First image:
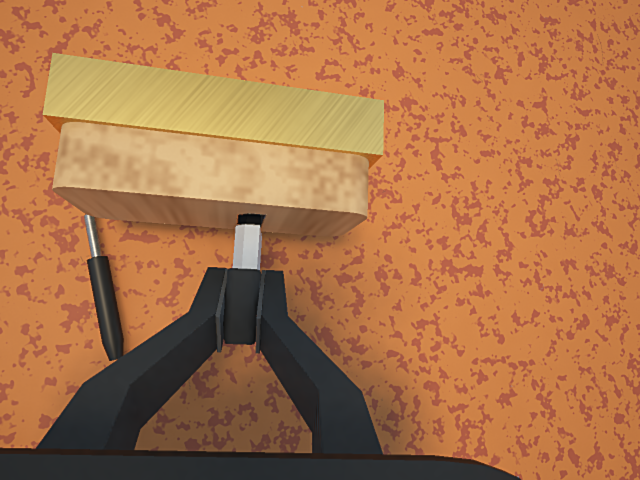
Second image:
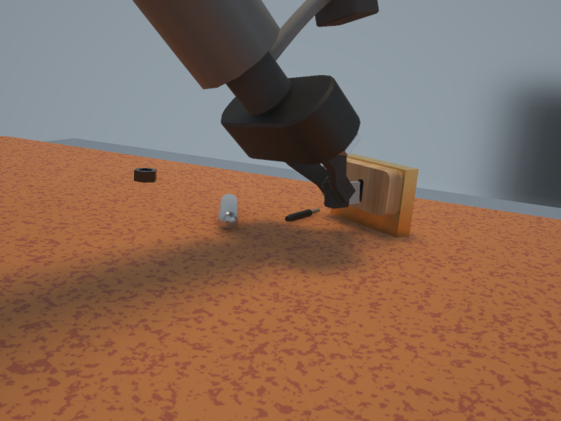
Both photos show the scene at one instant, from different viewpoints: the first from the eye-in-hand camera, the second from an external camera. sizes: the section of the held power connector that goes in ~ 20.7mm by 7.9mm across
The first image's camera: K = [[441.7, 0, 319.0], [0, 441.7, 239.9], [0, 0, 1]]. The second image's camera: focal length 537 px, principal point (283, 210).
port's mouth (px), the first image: (250, 220)
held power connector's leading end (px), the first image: (249, 230)
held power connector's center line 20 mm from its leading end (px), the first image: (245, 288)
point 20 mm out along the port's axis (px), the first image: (246, 279)
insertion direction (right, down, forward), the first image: [0.04, -0.98, 0.17]
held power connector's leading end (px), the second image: (356, 192)
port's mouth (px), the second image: (359, 189)
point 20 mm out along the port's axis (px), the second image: (344, 191)
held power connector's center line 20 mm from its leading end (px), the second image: (341, 193)
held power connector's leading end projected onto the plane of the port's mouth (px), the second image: (359, 191)
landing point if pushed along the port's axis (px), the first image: (250, 221)
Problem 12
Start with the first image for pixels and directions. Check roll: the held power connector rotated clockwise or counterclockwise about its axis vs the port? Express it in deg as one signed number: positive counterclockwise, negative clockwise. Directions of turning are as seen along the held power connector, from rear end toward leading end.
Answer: 6.2
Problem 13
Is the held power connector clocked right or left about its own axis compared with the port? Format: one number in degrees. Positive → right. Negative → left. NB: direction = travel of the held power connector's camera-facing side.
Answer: -6.2
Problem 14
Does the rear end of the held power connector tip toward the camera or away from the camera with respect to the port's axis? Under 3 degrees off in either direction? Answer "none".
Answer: none
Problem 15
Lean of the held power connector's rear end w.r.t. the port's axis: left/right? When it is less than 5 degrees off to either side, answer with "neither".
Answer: neither
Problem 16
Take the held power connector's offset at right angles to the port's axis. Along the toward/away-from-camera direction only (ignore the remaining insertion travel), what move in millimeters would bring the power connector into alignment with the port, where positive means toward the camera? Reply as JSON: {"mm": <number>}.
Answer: {"mm": 2.0}
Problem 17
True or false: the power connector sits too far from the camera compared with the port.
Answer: True
